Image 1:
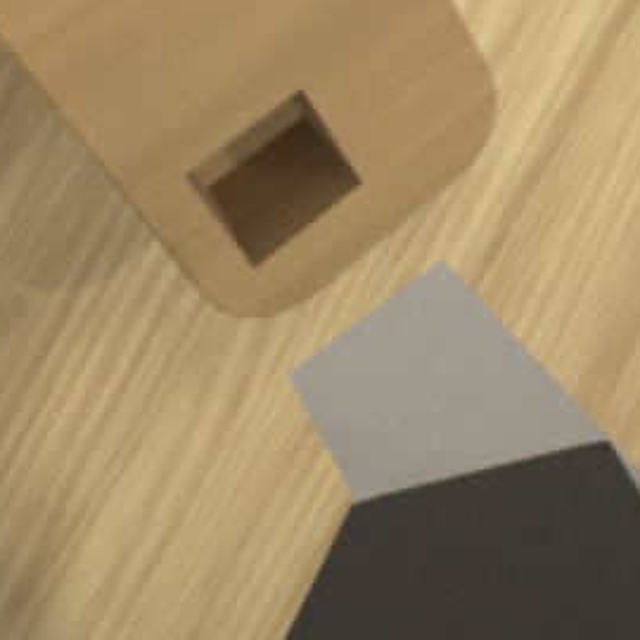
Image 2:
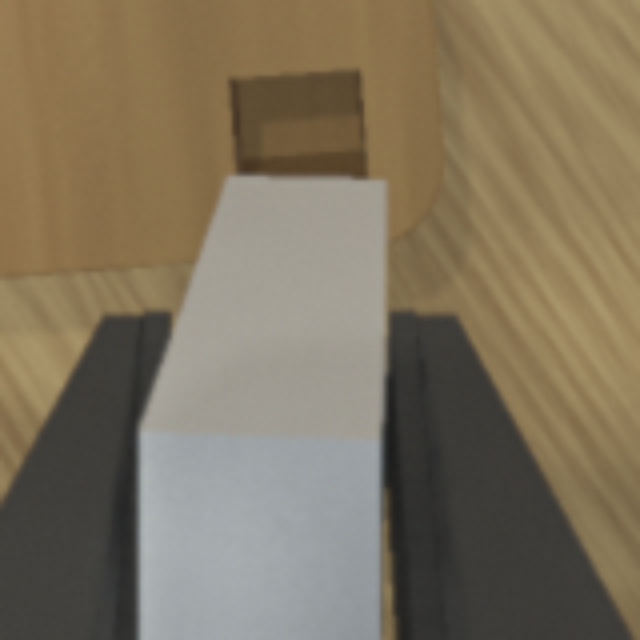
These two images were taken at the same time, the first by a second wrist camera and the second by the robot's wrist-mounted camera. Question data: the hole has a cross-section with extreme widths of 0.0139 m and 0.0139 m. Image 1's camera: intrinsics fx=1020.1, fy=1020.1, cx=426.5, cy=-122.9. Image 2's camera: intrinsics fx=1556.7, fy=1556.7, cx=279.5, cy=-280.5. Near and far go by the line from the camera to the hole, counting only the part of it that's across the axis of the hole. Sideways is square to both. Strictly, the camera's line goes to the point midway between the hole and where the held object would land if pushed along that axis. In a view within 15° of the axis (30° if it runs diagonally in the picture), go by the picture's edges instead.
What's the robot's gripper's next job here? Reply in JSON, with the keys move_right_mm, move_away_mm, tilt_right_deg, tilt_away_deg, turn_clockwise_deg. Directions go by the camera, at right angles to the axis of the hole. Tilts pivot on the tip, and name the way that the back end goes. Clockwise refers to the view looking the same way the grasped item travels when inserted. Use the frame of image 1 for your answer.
{"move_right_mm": 1.1, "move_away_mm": -0.1, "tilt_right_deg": 0, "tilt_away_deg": 4, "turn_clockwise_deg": -4}
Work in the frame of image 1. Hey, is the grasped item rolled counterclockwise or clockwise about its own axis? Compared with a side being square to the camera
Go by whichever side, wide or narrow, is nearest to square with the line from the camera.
Clockwise
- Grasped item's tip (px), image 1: (404, 379)
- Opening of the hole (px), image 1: (277, 179)
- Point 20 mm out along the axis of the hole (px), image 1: (356, 289)
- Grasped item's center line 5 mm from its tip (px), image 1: (433, 421)
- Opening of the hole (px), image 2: (299, 139)
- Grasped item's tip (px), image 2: (306, 256)
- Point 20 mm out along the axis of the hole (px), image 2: (302, 202)
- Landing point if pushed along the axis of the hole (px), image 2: (301, 149)
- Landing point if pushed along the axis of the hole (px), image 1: (269, 187)
